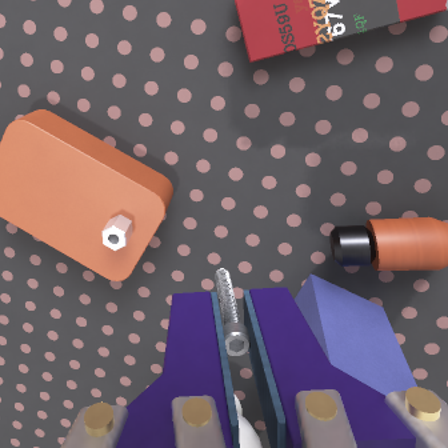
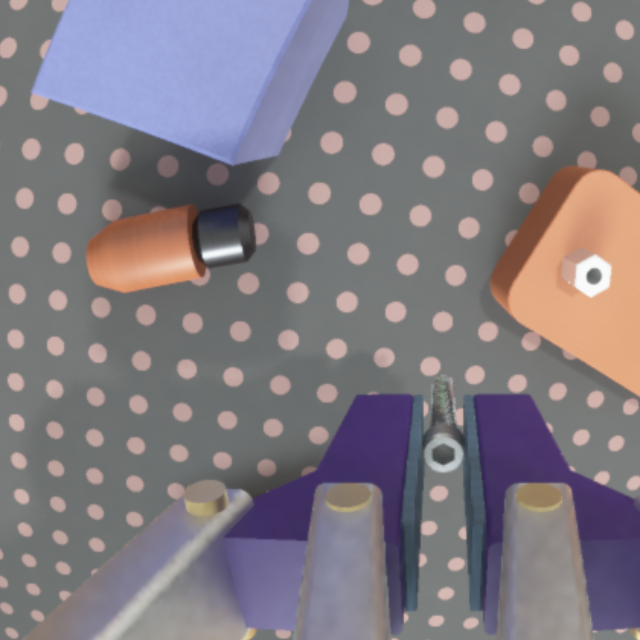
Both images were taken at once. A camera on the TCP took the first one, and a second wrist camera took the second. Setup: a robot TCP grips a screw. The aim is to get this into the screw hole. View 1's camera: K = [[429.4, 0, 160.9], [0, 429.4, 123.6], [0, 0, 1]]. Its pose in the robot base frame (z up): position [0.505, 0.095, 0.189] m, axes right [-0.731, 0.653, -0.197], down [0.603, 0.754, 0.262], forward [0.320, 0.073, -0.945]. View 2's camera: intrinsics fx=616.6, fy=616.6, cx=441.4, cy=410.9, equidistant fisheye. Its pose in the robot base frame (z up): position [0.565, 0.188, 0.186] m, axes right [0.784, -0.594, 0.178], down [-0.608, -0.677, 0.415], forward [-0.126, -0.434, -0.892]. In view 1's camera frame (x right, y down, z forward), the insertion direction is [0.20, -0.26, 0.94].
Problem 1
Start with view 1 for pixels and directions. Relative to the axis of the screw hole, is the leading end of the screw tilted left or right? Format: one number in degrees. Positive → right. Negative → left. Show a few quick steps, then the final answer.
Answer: Leading end at x=222, y=274
20 mm back along its center line: x=232, y=327
If it were straight, that would be at x=216, y=327
The difference has a component of 15.4 px right
At about 4.57 px/mm, that's 15.4 / 4.57 = 3.4 mm
Its tail end leans asin(3.4 / 20) = 10° that way, so its leading end points left
So: -10
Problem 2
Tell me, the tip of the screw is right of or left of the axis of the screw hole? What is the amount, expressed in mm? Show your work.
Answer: Leading end at x=222, y=274, screw hole at x=113, y=239
Gap along the axis ≈ 34.7 mm
Pushed straight in, it lands at x=228, y=214
Its miss has a component of 99.3 px right
Scale that way ≈ 2.8 px/mm
Offset = 99.3 / 2.8 = 35.5 mm
So: 35.5 mm right
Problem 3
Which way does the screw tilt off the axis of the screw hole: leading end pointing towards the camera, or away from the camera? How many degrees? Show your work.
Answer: Leading end at x=222, y=274
20 mm back along its center line: x=232, y=327
If it were straight, that would be at x=216, y=327
The difference has a component of 4.9 px towards the camera
At about 3.7 px/mm, that's 4.9 / 3.7 = 1.3 mm
Its tail end leans asin(1.3 / 20) = 4° that way, so its leading end points away from the camera
So: 4 degrees away
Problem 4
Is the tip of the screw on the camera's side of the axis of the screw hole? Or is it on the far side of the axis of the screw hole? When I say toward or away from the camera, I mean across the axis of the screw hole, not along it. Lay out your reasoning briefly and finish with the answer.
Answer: View 1: leading end at x=222, y=274, screw hole at x=113, y=239
View 2: leading end at x=443, y=384, screw hole at x=594, y=276
Let g be the gap along the axis, d the offset away from view 1's camera, and s the offset to the right in view 1
s ≈ 35.4 mm
In view 1 it looks -6.6 mm out along the axis: 0.57 g + 0.8 d - 0.15 s = -6.6
In view 2 it looks 28.8 mm across the axis (down is positive): -1.0 d + 0.07 s = 28.8
Solving: g = 34.7 mm, d = -26.3 mm
So: Camera's side
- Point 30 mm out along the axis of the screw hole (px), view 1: x=84, y=289
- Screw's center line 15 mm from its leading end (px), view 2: x=443, y=422
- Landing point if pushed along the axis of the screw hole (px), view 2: x=415, y=327
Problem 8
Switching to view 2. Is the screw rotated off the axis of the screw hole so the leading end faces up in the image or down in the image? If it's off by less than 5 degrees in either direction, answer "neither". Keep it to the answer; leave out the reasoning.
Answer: neither
